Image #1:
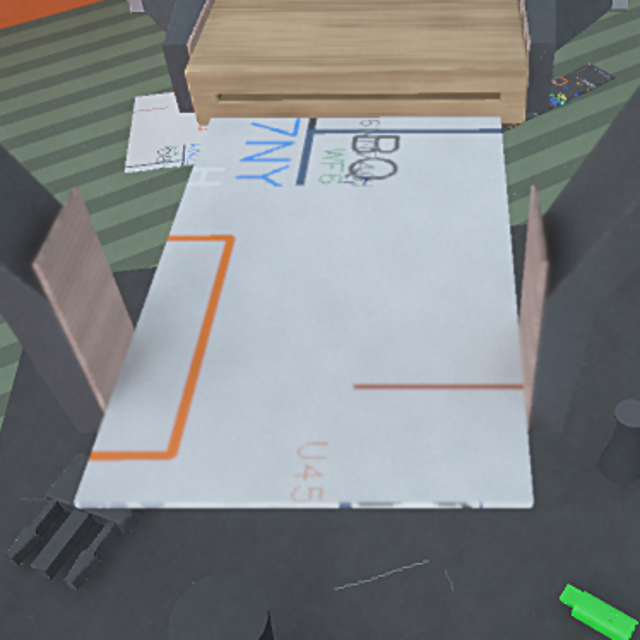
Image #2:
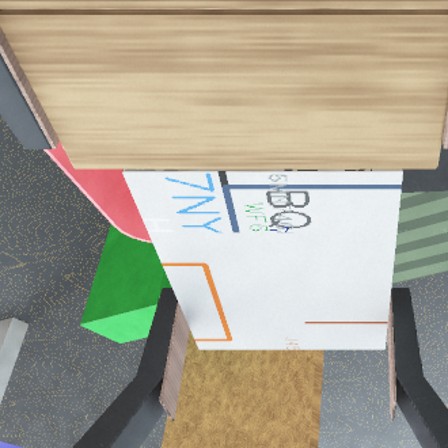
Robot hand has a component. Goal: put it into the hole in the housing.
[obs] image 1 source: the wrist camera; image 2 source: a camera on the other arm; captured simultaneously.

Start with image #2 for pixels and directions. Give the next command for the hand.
It's lined up and straight, so guide it straight in.
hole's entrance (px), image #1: (358, 98)
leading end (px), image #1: (355, 119)
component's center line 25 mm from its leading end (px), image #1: (344, 198)
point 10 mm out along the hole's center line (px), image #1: (354, 125)
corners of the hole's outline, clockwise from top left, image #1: (222, 95), (494, 94), (494, 100), (223, 101)
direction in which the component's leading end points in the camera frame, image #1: [0.00, -0.75, 0.66]
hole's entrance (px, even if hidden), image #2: (258, 144)
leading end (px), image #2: (262, 170)
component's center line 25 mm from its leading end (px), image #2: (274, 238)
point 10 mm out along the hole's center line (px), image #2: (263, 176)
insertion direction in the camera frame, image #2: [0.00, -0.66, -0.75]
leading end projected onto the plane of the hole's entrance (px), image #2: (258, 144)
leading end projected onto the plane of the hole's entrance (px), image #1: (358, 98)
